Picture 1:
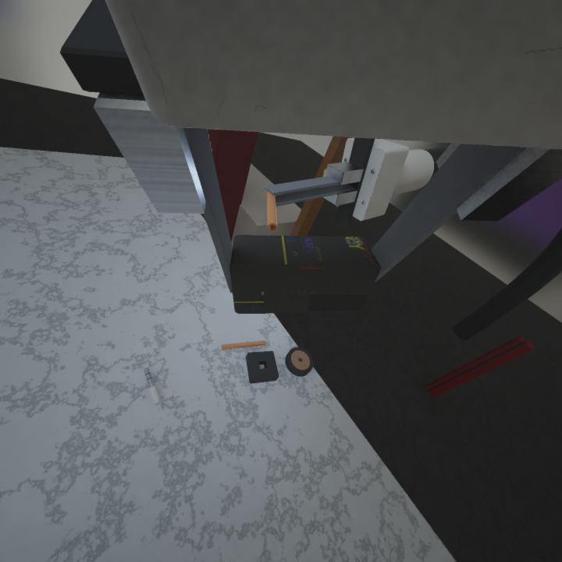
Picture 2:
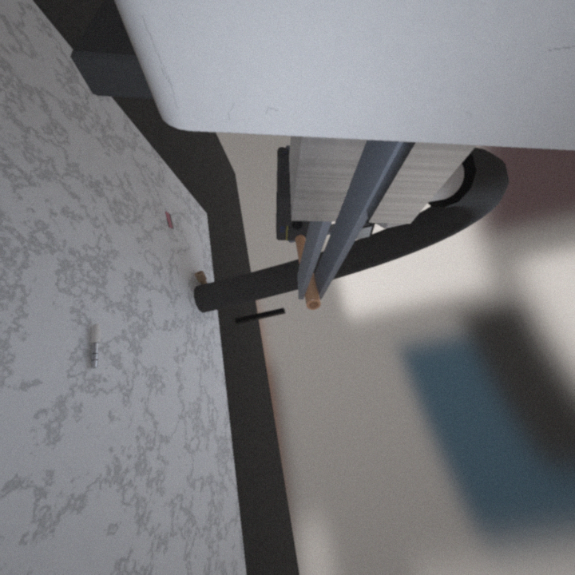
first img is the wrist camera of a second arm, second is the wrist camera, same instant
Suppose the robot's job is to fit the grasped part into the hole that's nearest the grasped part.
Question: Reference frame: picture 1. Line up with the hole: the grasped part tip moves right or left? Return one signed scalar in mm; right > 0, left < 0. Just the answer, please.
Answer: -6.4
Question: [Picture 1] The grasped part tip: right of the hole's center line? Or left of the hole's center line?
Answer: right
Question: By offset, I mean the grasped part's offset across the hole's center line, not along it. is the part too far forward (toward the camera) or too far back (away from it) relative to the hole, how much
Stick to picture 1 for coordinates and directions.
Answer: too far back, 2.1 mm
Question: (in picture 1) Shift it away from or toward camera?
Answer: Toward
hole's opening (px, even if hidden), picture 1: [265, 258]
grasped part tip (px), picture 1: [272, 227]
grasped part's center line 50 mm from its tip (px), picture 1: [271, 200]
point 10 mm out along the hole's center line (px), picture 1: [264, 249]
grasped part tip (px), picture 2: [300, 239]
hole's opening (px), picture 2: [297, 224]
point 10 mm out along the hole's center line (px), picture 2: [298, 229]
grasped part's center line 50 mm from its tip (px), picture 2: [307, 276]
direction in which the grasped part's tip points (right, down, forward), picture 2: [-0.06, -0.63, 0.77]
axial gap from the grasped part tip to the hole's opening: 41.6 mm
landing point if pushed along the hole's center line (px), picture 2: [296, 218]
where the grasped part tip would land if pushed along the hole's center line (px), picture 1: [275, 260]
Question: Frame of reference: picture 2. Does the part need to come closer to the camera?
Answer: No.
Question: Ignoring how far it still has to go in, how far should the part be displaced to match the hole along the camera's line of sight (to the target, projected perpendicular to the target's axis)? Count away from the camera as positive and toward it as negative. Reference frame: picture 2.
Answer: +6.7 mm
